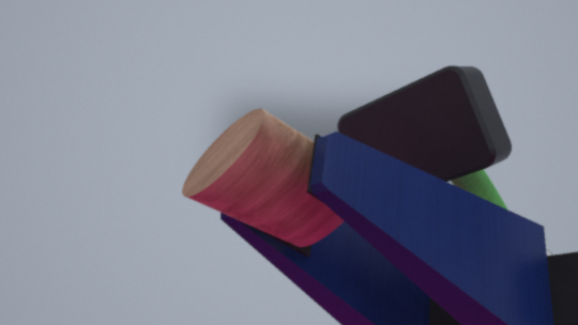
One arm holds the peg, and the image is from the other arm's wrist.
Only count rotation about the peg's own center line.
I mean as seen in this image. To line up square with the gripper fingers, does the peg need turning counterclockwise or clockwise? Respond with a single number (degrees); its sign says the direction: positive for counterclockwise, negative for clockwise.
-30
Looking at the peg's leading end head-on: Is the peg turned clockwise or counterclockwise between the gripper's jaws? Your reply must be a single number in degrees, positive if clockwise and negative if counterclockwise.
-30
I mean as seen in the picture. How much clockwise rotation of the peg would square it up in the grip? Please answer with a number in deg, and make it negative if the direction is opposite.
30
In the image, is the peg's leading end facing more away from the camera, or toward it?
toward
